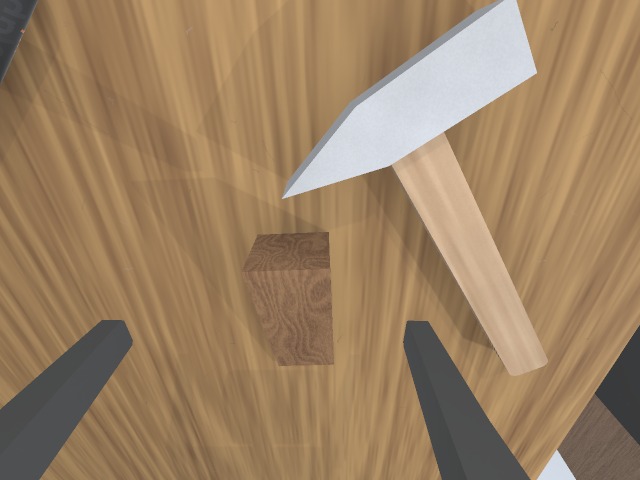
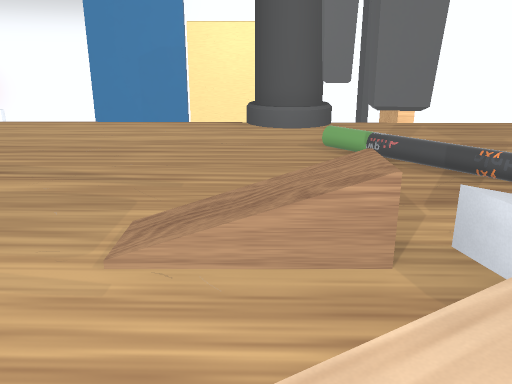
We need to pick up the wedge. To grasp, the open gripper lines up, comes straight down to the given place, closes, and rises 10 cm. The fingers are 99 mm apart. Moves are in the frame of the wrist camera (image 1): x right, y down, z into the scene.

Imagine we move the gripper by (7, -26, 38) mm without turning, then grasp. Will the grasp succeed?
Yes

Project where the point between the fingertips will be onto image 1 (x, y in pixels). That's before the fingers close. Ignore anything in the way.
(294, 254)
